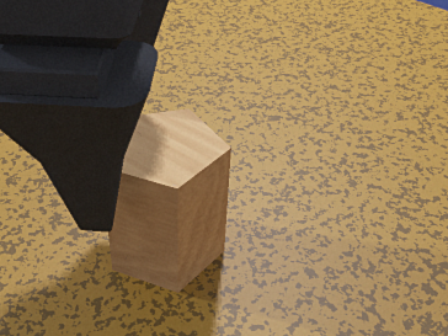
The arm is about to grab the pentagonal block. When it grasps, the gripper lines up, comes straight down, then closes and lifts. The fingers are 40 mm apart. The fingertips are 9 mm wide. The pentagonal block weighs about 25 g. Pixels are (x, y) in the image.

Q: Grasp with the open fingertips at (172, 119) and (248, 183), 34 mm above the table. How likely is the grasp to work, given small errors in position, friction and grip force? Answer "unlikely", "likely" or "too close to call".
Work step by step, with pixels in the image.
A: Way in: clear.
The fingers overlap it by 10 mm from their tips.
Width at the pads: 25 mm
Once gripped, the pads press on it about 20° from head-on.
Weight: about 25 g
Center of mass: (164, 199), 16 mm horizontally from the middle of where it's gripped
The pads can hold that.
Answer: likely
